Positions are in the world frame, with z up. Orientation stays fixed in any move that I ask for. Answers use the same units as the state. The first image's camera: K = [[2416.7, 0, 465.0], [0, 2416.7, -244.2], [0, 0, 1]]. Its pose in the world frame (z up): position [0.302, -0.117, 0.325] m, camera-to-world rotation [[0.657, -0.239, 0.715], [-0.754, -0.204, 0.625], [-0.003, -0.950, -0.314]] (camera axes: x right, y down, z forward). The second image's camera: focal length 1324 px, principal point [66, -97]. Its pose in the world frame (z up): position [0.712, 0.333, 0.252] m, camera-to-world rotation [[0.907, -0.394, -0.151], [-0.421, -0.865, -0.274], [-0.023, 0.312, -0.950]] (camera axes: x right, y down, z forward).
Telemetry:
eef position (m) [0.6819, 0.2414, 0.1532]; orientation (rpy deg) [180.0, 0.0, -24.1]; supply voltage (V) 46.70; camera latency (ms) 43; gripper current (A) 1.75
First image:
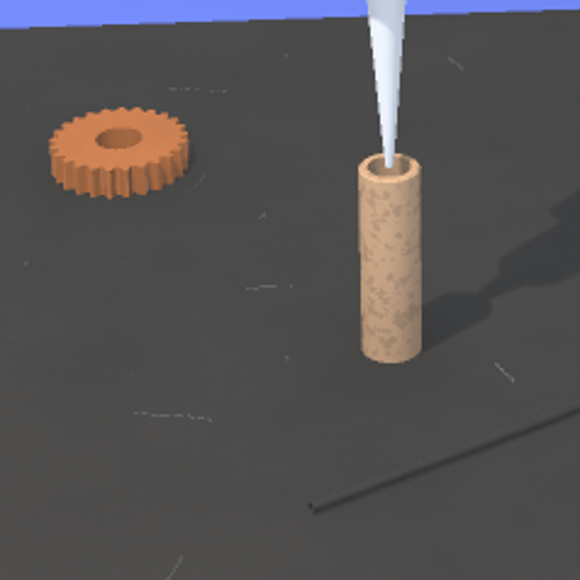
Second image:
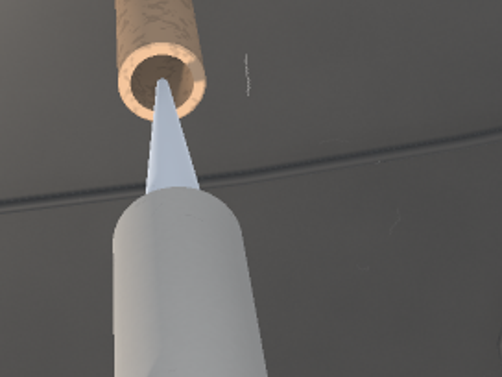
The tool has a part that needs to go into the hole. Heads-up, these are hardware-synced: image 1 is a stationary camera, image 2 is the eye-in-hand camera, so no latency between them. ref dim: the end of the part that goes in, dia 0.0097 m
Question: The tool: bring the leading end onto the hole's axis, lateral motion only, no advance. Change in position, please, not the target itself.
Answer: [-0.0001, 0.0000, 0.0000]
